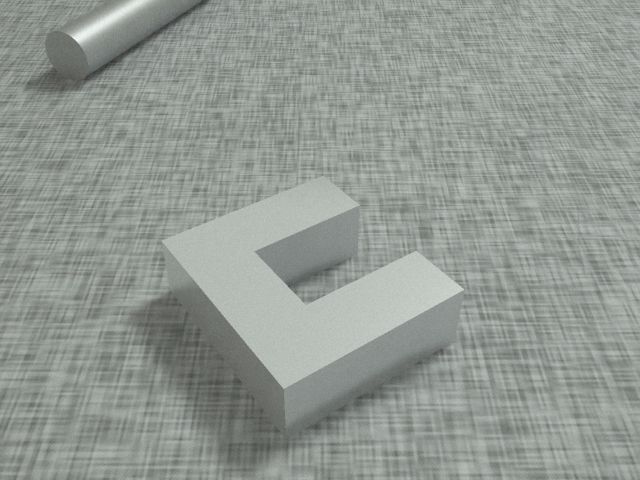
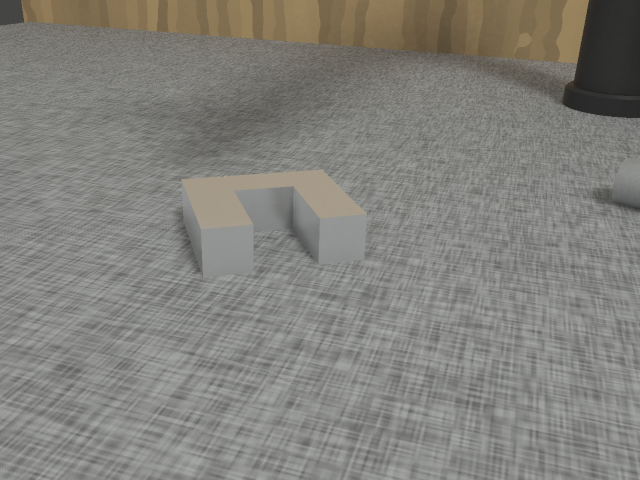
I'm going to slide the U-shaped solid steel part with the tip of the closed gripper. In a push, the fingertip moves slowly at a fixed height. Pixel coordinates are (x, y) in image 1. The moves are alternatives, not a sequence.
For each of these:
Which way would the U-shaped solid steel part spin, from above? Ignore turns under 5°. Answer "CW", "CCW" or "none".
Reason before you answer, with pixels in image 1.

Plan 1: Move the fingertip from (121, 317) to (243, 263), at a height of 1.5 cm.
Center of mass: (297, 295)
Looking along the push, its line passes 2.2 cm left of the center of mass.
Pushing on the left turns it clockwise.
Answer: CW

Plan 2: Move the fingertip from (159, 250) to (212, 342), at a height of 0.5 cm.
Center of mass: (297, 295)
Looking along the push, its line passes 3.2 cm right of the center of mass.
Pushing on the right turns it counterclockwise.
Answer: CCW
